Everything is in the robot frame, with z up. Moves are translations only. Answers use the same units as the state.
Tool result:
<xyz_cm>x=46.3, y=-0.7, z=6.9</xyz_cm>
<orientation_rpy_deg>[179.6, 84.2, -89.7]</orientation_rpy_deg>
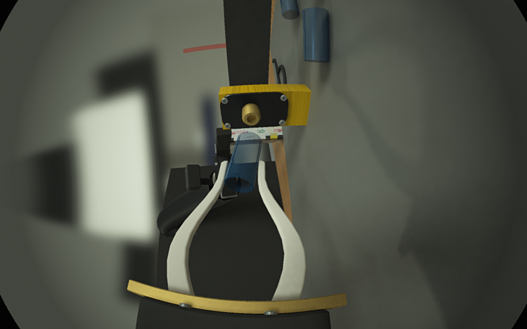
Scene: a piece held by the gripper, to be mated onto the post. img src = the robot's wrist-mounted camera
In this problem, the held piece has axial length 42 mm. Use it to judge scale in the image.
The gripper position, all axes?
x=46.3, y=-0.7, z=6.9
